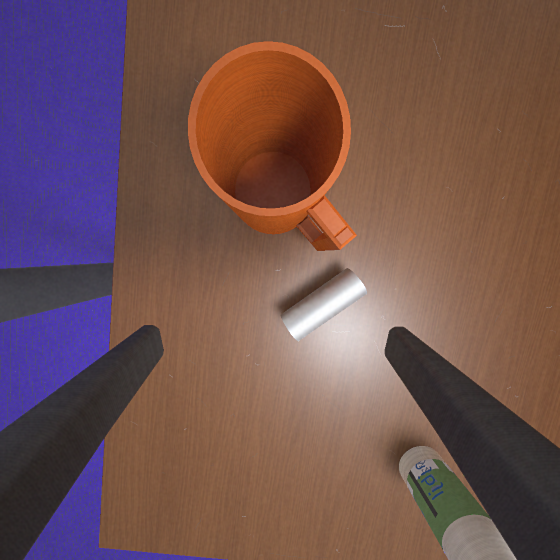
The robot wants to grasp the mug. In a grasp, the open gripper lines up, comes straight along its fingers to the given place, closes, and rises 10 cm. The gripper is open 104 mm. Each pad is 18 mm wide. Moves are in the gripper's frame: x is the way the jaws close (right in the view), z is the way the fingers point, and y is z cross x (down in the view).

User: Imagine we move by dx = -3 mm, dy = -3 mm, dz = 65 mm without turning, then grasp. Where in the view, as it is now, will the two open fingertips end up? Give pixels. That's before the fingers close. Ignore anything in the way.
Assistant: [200, 281] and [343, 282]

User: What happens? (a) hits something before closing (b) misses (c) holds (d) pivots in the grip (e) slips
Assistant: b
